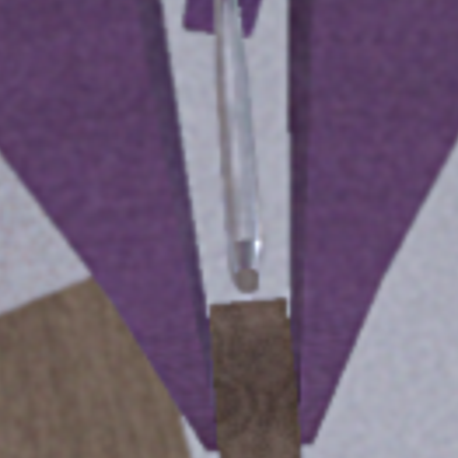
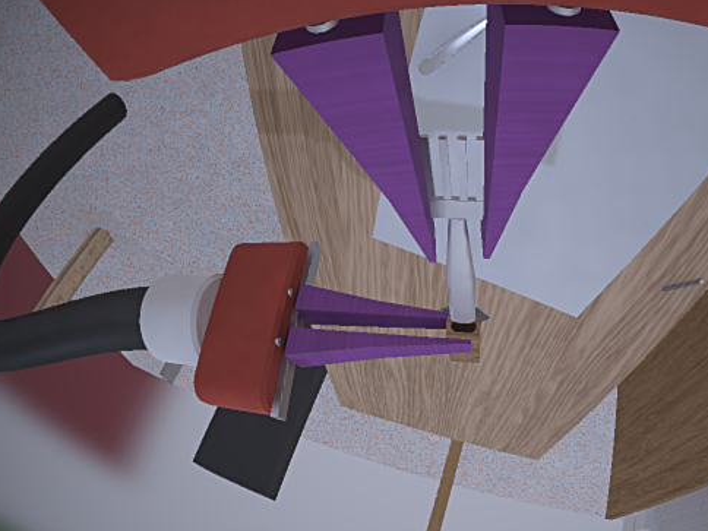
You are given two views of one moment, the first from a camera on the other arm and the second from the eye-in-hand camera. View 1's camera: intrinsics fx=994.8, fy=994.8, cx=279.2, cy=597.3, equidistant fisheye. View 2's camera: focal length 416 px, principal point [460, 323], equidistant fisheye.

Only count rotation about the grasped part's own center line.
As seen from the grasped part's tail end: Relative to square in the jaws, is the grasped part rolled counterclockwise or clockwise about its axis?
clockwise
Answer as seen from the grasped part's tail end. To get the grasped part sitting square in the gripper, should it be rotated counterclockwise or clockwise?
counterclockwise
